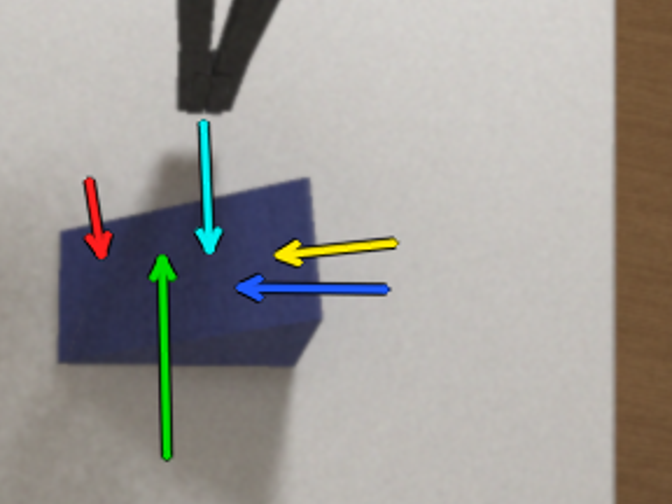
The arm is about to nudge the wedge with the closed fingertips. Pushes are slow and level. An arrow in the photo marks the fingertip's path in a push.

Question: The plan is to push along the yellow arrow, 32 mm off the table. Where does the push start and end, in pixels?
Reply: From (393, 243) to (279, 255)

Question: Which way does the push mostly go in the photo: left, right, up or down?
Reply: left

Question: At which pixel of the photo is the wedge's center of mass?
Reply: (213, 282)

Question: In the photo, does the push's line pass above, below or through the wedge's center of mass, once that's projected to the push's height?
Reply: Through it

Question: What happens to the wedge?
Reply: It slides along with almost no turn.
